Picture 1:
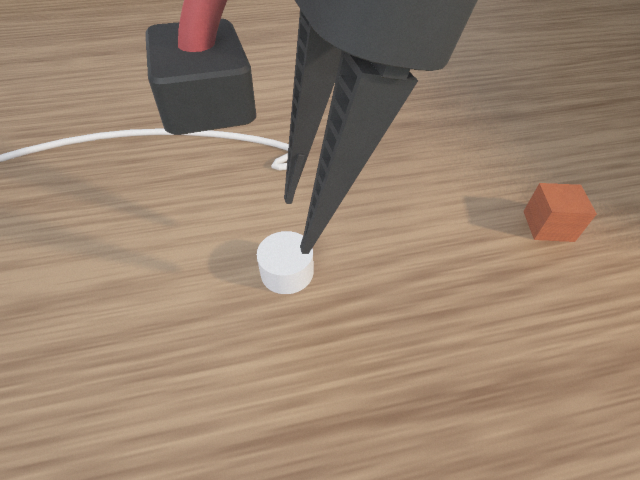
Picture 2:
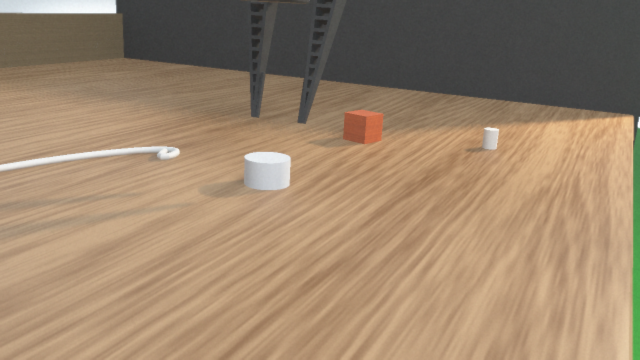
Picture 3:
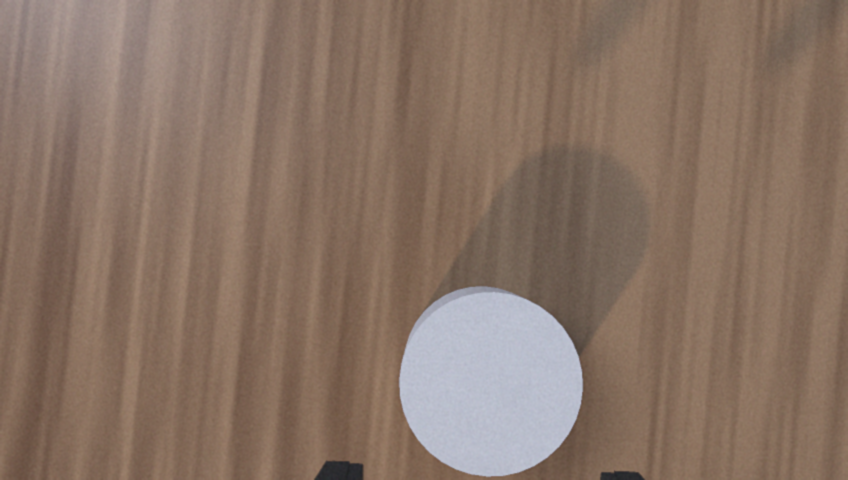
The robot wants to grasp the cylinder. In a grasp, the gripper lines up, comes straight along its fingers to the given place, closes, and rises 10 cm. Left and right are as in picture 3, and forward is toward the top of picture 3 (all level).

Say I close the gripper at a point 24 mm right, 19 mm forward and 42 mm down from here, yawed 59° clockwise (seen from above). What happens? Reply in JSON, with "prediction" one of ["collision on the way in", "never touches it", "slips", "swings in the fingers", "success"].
{"prediction": "slips"}
